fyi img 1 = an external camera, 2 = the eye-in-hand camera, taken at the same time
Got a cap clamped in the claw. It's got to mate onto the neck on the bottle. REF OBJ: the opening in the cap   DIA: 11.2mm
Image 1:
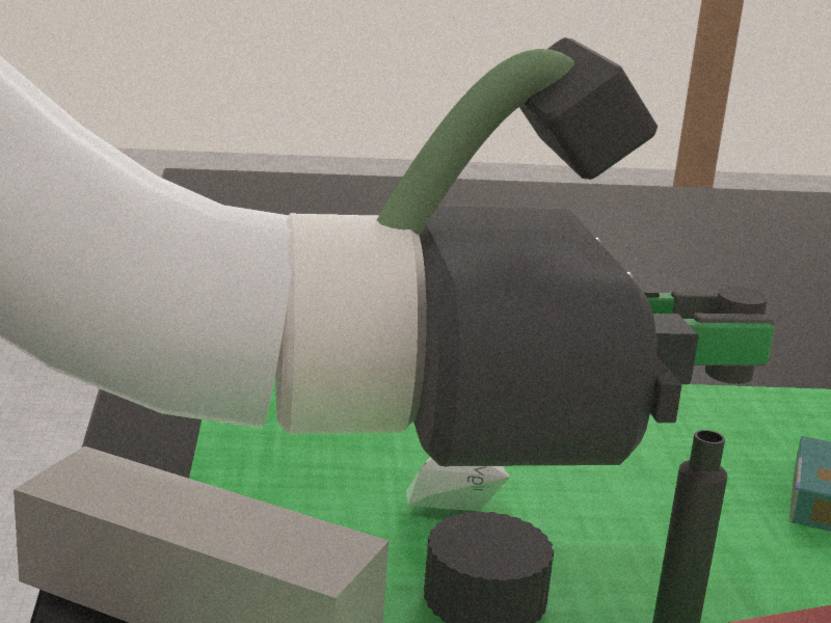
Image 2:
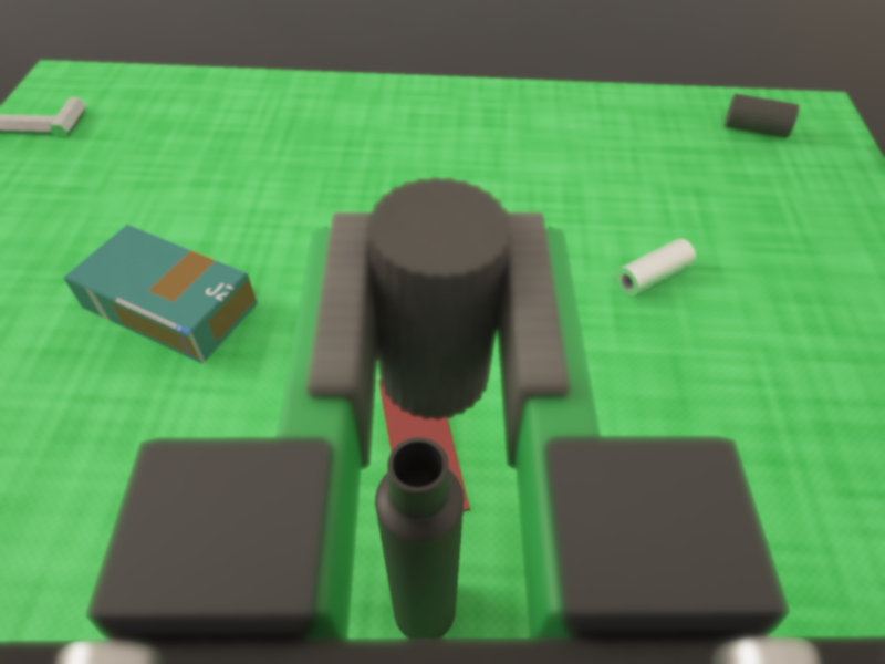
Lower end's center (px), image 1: x=728, y=373
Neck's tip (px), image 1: x=709, y=436
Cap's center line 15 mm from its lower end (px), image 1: x=736, y=332
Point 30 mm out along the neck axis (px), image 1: x=724, y=355
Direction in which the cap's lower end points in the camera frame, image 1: [-0.06, 0.92, 0.38]
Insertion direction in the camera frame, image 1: [-0.07, 0.93, 0.36]
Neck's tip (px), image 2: x=417, y=463
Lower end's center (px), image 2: x=434, y=372
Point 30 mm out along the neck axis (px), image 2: x=412, y=357
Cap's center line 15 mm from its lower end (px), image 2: x=437, y=302
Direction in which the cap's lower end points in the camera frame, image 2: [-0.03, 0.62, 0.79]
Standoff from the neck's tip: 24.7 mm
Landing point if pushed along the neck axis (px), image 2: x=434, y=456
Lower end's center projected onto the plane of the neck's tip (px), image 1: x=716, y=440

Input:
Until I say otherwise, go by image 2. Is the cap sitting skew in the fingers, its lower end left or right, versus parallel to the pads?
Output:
Left

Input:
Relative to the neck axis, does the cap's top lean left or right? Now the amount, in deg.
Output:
1 deg right

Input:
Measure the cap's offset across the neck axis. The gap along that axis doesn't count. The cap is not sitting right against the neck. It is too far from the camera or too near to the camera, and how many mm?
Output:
Too far from the camera, by 1.2 mm.

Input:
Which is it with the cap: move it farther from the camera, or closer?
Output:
Move it closer to the camera, 1.2 mm.

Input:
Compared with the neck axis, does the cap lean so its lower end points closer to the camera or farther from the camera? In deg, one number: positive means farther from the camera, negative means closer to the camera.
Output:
1

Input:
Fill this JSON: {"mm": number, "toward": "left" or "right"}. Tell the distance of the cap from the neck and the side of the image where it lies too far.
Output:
{"mm": 2.9, "toward": "right"}

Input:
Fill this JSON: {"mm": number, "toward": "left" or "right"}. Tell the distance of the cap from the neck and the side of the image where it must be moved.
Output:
{"mm": 2.9, "toward": "left"}

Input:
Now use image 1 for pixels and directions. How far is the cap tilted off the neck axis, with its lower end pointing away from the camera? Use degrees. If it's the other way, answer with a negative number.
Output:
1

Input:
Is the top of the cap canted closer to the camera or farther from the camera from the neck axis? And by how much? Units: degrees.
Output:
1 deg closer

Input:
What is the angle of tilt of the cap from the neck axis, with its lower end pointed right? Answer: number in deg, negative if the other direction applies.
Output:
0
